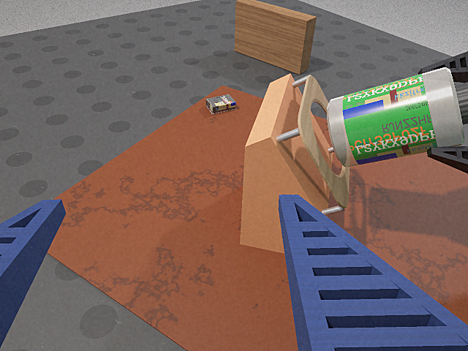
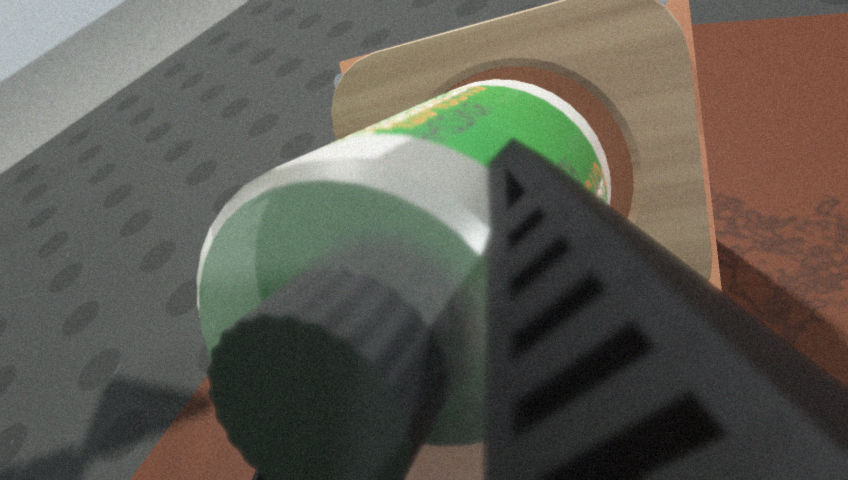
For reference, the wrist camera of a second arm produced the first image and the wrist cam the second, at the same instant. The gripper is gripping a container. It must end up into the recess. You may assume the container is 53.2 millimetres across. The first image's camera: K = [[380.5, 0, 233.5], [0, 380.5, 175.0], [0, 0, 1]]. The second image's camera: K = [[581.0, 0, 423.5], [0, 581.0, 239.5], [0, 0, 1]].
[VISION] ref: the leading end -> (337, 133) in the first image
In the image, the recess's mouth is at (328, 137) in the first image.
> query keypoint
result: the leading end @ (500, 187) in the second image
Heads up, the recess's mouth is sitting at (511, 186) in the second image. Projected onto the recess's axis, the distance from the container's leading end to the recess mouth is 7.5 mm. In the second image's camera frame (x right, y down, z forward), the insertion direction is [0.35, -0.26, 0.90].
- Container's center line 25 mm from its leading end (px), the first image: (370, 125)
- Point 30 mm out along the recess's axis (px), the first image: (366, 124)
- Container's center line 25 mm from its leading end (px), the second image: (472, 220)
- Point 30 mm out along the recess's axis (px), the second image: (481, 210)
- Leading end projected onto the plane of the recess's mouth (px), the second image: (507, 182)
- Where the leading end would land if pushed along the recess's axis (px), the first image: (328, 137)

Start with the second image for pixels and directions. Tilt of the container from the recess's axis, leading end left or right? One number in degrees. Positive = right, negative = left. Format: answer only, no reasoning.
1

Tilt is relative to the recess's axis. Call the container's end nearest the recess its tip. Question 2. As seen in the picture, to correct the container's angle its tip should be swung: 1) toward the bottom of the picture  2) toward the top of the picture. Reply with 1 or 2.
1

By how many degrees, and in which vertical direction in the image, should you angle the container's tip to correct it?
6° down

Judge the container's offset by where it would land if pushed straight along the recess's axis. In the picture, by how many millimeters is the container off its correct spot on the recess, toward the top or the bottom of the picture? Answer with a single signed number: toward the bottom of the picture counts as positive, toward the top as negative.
-1 mm

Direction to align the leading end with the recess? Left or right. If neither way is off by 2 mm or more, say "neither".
neither

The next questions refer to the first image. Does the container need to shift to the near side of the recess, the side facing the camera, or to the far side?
far
